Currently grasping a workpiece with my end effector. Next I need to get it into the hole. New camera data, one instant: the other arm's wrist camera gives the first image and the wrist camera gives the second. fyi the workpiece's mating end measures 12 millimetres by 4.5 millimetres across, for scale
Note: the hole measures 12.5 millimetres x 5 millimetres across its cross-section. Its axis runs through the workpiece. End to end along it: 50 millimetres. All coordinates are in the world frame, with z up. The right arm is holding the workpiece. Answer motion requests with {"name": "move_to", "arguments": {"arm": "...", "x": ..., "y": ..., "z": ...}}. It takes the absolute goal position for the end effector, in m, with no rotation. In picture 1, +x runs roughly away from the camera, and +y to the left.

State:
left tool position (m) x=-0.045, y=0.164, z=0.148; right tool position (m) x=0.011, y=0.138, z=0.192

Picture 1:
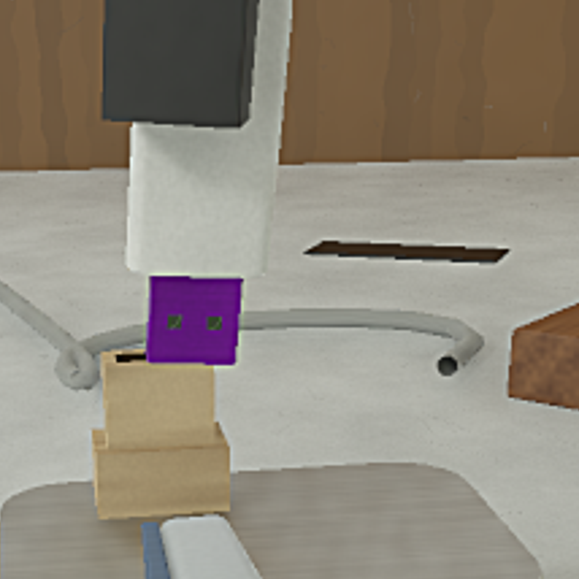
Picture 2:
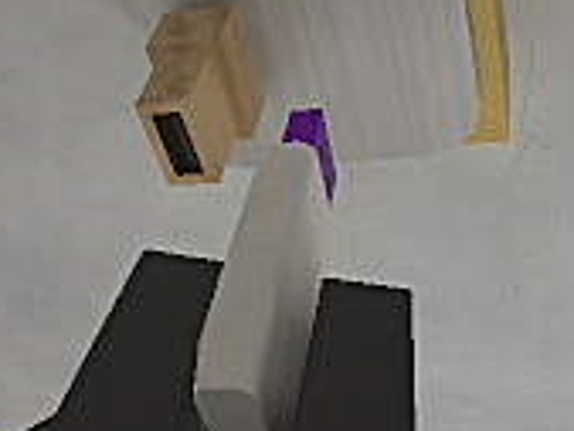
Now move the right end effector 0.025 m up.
{"name": "move_to", "arguments": {"arm": "right", "x": 0.011, "y": 0.138, "z": 0.217}}
